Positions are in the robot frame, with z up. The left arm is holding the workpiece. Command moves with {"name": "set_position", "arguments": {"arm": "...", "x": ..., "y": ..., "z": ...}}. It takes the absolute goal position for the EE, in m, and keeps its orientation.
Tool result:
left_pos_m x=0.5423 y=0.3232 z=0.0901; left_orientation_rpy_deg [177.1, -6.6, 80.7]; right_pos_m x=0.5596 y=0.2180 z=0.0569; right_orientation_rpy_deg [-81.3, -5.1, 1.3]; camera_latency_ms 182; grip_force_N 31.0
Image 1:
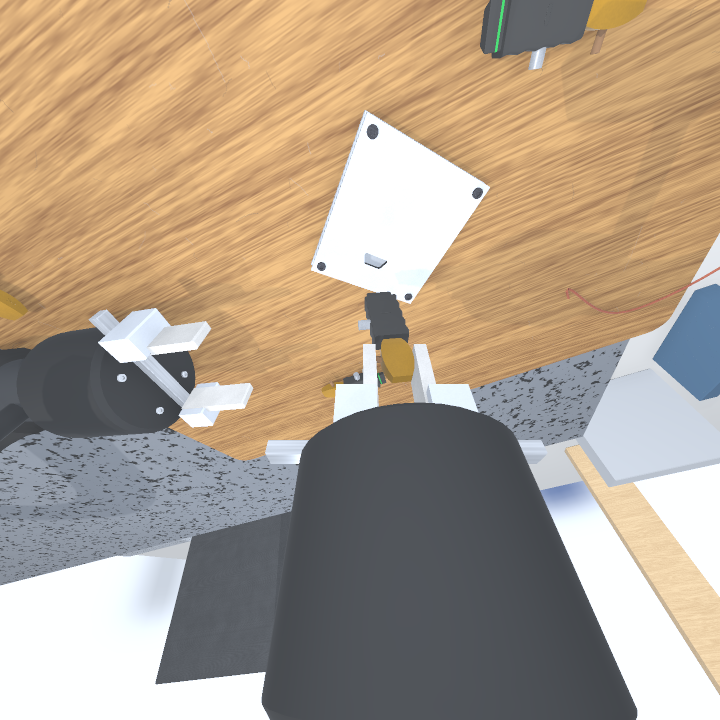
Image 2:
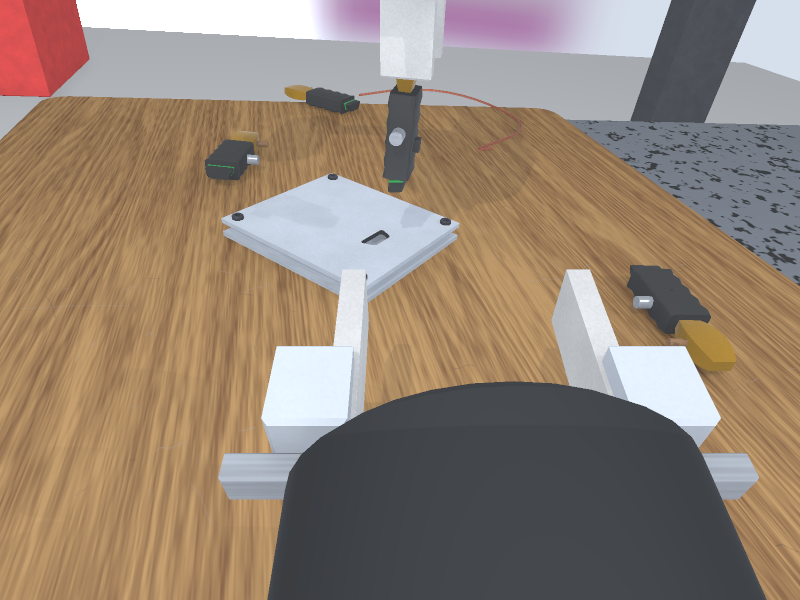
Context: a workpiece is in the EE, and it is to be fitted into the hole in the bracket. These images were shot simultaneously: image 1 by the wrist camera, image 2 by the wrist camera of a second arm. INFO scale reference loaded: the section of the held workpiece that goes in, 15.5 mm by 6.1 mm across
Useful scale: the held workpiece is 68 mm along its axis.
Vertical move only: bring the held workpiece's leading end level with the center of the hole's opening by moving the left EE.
{"name": "set_position", "arguments": {"arm": "left", "x": 0.5423, "y": 0.3232, "z": 0.0611}}
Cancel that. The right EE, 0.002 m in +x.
{"name": "set_position", "arguments": {"arm": "right", "x": 0.5616, "y": 0.2180, "z": 0.0569}}
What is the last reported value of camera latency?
182 ms
